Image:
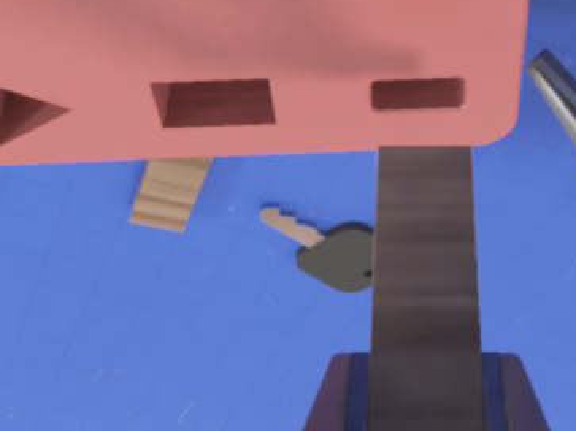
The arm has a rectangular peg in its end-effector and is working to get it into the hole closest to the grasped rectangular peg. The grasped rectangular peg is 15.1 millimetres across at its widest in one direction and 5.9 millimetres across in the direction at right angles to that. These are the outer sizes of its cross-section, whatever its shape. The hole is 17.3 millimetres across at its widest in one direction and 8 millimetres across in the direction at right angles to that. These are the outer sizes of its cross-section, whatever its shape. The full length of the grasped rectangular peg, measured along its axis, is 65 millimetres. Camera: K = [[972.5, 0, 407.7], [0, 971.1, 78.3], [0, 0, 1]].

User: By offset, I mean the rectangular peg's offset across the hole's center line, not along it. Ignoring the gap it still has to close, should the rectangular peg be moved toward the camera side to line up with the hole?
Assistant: No
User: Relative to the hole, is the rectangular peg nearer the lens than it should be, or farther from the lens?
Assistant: Nearer
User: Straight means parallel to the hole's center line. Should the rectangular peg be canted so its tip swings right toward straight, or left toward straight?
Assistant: Left
